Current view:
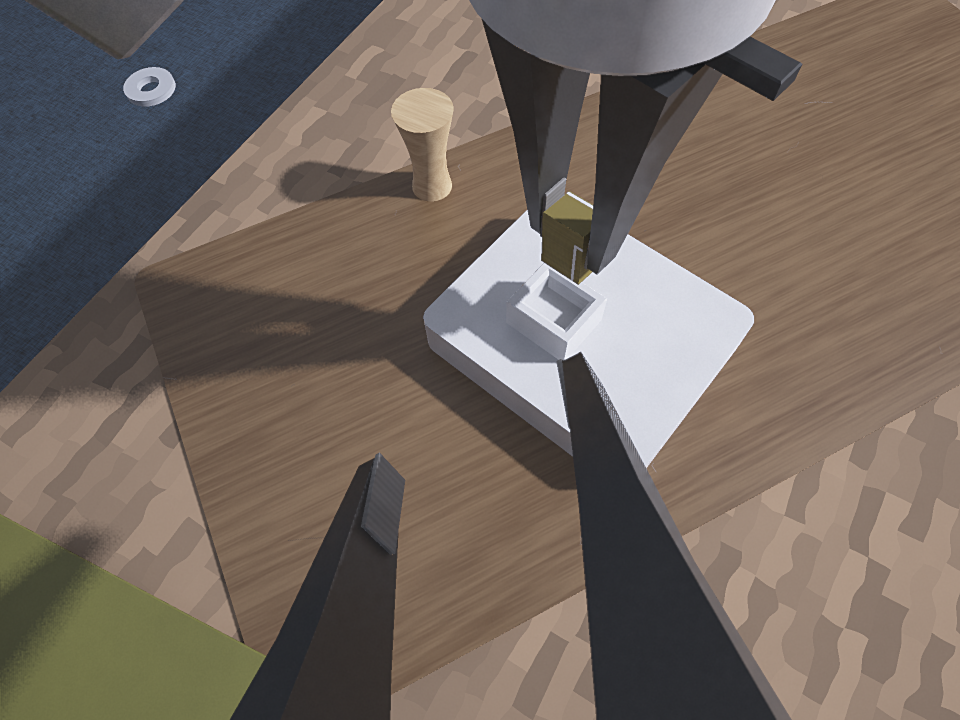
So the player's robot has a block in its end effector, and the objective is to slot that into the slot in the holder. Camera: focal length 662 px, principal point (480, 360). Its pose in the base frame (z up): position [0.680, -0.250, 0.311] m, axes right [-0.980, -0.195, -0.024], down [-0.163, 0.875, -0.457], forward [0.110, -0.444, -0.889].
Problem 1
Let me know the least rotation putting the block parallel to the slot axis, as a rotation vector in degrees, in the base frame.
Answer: [-6, -3, 0]
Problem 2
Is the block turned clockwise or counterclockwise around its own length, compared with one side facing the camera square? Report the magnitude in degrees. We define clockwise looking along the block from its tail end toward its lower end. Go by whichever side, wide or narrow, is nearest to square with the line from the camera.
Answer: clockwise, 35.2°
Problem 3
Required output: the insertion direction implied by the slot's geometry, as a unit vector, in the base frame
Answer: [0.00, 0.00, -1.00]
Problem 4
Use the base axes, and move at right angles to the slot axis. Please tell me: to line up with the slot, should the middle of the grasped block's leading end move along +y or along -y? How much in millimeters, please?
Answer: +y, 6 mm
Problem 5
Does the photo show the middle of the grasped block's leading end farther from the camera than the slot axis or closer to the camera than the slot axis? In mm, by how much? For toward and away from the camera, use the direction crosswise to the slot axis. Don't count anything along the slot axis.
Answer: farther, 6 mm
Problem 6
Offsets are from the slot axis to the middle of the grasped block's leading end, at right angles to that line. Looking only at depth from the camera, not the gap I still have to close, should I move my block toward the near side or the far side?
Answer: Toward the near side.
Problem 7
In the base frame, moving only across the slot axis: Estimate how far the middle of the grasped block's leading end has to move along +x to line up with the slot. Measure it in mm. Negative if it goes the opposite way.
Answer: 4
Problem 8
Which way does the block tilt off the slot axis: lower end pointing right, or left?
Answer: right
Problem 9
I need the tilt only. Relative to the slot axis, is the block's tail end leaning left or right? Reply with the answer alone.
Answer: left
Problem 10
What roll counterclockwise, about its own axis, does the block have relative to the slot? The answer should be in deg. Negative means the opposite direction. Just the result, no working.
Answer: -3.4
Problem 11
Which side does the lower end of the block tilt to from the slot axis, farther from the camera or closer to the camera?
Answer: closer
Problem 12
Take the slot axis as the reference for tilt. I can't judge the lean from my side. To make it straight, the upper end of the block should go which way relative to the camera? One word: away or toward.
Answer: toward
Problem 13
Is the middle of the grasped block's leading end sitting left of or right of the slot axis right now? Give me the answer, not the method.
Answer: right
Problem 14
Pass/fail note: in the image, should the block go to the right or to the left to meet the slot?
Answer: To the left
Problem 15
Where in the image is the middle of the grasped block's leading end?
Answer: (571, 262)
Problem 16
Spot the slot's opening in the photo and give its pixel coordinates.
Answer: (556, 299)
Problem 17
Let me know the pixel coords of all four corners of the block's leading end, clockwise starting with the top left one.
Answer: (540, 261), (565, 240), (602, 263), (578, 285)
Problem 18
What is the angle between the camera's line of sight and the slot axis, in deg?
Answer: 32.7°
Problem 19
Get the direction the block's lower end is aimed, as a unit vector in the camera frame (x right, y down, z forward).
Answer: [0.05, 0.56, 0.83]
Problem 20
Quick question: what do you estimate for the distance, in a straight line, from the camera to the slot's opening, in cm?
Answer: 31.6 cm
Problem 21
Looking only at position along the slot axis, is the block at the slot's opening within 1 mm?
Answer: no
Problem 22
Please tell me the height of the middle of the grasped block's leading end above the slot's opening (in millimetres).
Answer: 23 mm
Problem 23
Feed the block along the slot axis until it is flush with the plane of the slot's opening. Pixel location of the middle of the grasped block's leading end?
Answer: (566, 290)
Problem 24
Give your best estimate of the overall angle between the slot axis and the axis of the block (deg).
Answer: 6.8°
